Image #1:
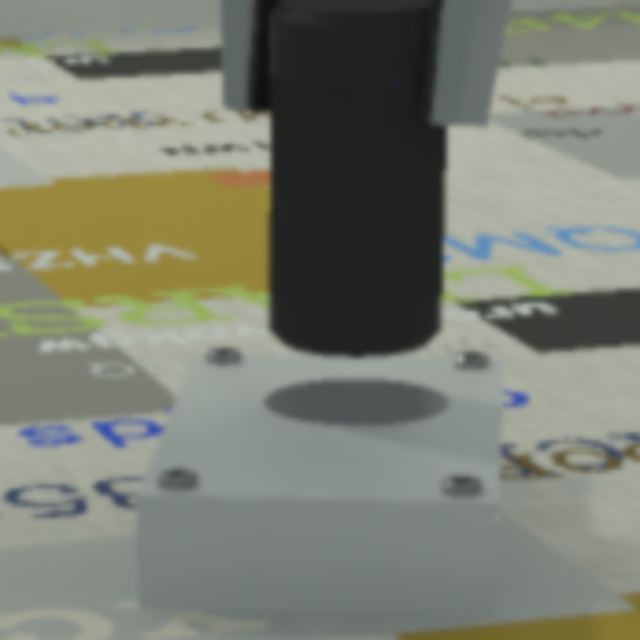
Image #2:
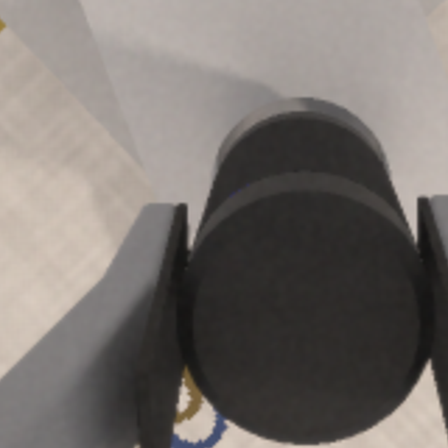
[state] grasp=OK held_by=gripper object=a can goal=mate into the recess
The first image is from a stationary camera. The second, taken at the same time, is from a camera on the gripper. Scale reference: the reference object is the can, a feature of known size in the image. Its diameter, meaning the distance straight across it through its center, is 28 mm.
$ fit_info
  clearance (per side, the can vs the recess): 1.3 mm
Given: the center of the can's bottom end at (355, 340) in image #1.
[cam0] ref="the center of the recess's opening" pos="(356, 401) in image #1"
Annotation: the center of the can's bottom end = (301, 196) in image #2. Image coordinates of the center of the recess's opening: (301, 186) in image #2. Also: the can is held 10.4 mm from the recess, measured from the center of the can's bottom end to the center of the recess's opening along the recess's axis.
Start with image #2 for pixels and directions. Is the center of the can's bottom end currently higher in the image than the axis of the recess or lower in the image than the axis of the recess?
Higher
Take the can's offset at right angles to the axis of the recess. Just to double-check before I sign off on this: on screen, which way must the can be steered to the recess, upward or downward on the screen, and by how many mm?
Downward, 1.1 mm
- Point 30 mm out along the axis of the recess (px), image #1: (360, 217)
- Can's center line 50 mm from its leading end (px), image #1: (360, 23)
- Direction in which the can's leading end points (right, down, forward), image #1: [0.01, 0.92, 0.40]
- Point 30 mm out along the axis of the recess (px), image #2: (302, 239)
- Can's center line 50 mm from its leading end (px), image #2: (305, 313)
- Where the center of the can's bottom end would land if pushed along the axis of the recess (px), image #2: (301, 180)
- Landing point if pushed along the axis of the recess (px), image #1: (353, 403)
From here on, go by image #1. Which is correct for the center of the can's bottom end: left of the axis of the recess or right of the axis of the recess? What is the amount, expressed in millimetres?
Left, 0.5 mm
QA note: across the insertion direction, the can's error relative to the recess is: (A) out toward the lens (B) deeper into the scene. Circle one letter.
A
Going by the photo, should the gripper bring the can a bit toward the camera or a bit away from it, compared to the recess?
A bit away from the camera, 1.0 mm.
